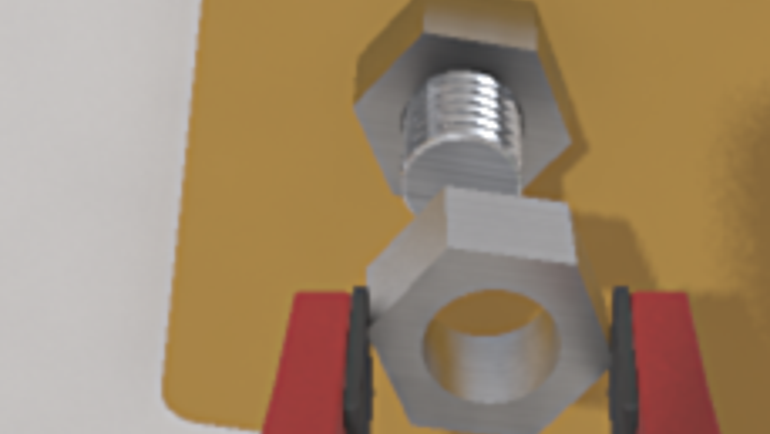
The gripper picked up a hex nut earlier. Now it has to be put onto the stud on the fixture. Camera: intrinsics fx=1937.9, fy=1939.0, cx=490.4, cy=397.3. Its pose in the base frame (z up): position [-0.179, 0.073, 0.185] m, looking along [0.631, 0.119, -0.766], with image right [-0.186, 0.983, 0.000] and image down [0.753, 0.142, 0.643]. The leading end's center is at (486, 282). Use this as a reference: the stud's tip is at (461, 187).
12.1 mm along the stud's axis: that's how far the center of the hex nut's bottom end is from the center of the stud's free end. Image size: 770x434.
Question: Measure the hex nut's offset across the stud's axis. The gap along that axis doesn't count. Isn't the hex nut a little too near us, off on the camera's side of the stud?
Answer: No

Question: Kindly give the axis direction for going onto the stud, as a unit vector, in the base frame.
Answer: [0.00, 0.00, -1.00]

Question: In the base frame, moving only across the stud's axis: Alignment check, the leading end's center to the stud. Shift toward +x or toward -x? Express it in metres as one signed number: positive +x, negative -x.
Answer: -0.0018

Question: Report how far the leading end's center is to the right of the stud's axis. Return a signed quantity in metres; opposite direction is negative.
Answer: 0.0025

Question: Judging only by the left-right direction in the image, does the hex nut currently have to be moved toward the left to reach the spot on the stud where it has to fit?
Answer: Yes

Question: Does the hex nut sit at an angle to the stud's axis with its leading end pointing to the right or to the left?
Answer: left

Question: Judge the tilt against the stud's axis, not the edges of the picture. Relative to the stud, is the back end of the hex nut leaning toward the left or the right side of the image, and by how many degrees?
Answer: Toward the right side, 2 degrees

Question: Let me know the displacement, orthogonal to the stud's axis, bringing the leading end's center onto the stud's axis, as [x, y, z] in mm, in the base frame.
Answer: [-1.8, -2.8, 0.0]

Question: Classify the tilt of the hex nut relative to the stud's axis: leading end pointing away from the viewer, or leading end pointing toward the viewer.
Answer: away
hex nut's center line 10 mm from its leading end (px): (491, 346)
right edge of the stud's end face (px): (521, 187)
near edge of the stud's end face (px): (461, 135)
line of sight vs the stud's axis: 34 degrees
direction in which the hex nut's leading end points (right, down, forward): [-0.04, -0.60, 0.80]
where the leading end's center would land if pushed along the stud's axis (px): (487, 207)
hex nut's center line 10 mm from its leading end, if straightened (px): (486, 350)
